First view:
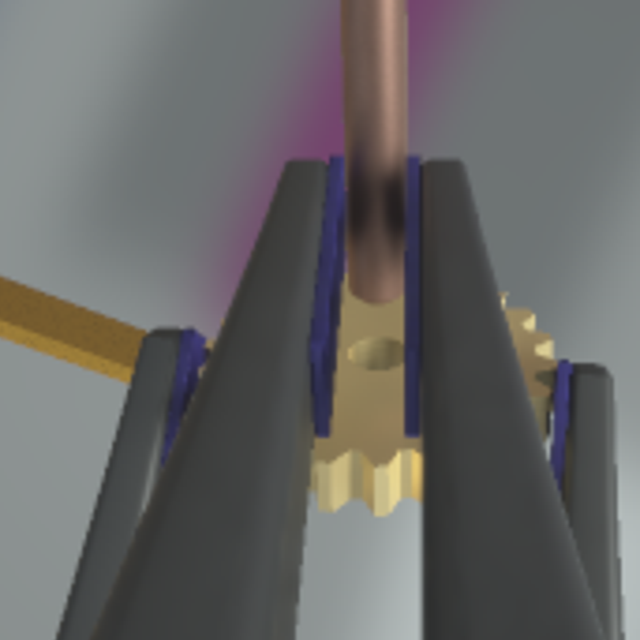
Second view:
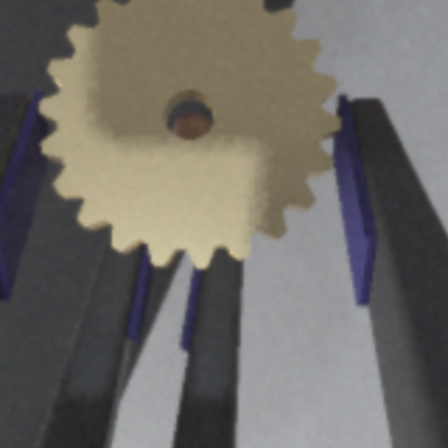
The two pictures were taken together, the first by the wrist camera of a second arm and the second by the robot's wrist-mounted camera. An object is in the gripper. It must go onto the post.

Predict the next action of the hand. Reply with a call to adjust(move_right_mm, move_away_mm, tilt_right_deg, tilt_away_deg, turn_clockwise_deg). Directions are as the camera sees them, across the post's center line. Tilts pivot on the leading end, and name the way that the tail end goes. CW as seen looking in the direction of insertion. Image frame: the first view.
adjust(0.0, 0.0, 0, 0, 0)
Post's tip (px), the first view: (378, 293)
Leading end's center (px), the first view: (379, 353)
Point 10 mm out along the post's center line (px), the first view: (379, 355)
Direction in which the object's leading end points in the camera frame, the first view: [0.00, -0.89, -0.45]
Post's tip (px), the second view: (192, 133)
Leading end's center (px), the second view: (191, 123)
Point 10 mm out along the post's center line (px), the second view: (191, 123)
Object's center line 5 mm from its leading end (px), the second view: (190, 118)
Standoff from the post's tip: 9.7 mm
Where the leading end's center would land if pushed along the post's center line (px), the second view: (192, 133)
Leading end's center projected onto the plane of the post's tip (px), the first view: (378, 293)
